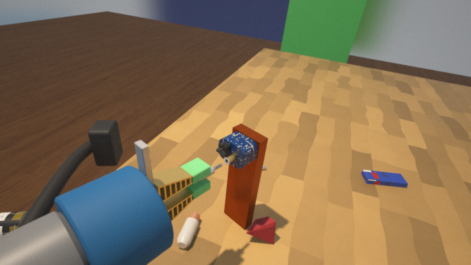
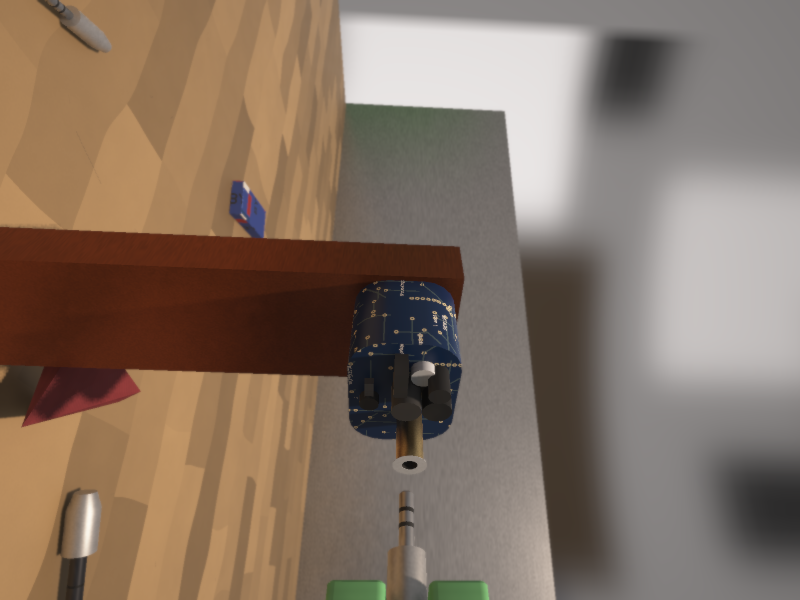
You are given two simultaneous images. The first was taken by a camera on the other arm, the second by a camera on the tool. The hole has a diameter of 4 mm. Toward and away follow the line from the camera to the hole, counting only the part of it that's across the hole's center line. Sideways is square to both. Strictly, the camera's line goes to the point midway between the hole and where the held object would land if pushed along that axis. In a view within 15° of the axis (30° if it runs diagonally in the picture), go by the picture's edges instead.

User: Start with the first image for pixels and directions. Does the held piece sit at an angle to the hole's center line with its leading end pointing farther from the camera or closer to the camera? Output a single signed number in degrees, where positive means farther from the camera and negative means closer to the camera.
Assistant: 0
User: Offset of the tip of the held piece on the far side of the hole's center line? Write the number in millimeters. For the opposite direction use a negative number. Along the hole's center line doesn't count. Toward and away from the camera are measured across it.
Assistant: 0.7
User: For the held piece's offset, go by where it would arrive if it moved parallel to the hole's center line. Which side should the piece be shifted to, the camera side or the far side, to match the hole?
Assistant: The camera side, 0.7 mm.
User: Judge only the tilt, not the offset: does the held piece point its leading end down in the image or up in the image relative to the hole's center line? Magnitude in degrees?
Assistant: 0 deg
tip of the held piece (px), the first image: [221, 164]
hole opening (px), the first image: [226, 161]
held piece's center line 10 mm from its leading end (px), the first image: [215, 168]
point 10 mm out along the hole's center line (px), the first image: [220, 164]
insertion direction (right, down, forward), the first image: [0.68, -0.34, 0.65]
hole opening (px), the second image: [409, 465]
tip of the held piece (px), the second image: [406, 492]
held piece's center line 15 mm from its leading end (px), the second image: [406, 558]
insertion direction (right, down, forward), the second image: [0.01, -0.65, 0.76]
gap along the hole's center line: 7.4 mm
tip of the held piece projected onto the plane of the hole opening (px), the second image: [406, 464]
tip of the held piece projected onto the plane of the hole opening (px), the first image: [226, 161]
